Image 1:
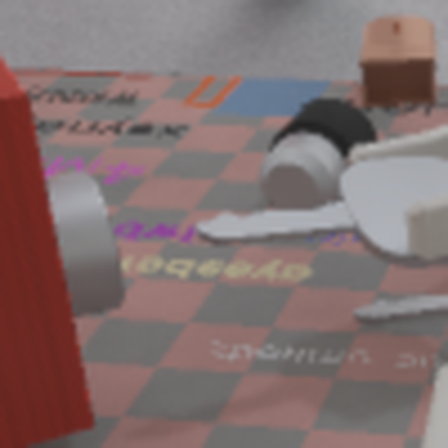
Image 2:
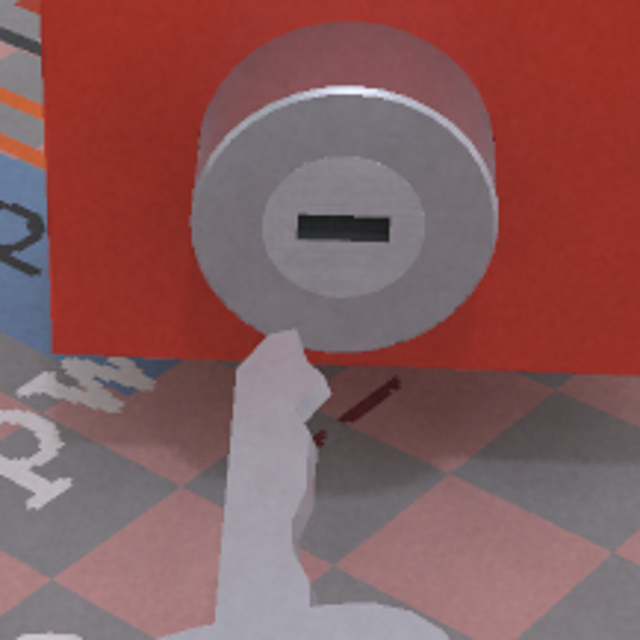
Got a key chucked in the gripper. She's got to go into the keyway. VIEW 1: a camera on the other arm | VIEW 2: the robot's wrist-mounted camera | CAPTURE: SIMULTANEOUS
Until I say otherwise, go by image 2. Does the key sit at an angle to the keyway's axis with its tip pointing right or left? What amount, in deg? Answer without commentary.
Right, 1°
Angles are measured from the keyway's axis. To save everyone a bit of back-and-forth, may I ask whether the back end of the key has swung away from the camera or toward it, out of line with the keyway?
Away
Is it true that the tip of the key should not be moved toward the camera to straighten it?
Yes
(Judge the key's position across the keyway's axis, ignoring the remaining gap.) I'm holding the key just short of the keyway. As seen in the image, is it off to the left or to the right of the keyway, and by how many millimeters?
To the left, 4 mm
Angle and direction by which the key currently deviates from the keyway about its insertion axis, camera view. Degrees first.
19° counterclockwise
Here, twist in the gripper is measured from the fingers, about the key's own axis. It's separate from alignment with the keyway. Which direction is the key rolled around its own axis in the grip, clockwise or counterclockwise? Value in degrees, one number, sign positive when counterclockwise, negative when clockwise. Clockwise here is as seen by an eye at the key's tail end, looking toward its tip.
19
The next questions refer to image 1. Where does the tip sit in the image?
(197, 231)
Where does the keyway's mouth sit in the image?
(103, 239)
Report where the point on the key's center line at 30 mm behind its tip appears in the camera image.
(358, 215)
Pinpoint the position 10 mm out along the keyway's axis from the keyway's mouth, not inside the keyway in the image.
(160, 226)
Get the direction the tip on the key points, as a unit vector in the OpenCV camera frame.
[-0.87, 0.14, -0.47]
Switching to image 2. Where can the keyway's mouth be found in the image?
(343, 228)
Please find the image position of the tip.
(286, 340)
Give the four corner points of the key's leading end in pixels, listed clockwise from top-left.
(269, 334), (296, 328), (303, 346), (277, 352)
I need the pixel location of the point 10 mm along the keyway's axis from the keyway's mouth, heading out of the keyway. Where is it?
(342, 298)
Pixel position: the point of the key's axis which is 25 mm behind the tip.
(269, 592)
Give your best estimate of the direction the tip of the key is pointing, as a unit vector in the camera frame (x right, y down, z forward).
[0.09, -0.75, 0.66]
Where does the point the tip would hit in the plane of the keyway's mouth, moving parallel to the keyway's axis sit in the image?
(292, 231)
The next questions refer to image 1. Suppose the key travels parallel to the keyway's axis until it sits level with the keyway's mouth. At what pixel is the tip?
(110, 250)
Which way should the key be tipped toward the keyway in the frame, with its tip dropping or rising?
dropping
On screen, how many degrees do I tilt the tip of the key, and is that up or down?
7°, down
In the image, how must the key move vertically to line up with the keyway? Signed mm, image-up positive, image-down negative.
+2 mm
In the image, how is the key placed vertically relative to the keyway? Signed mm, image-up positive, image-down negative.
-2 mm
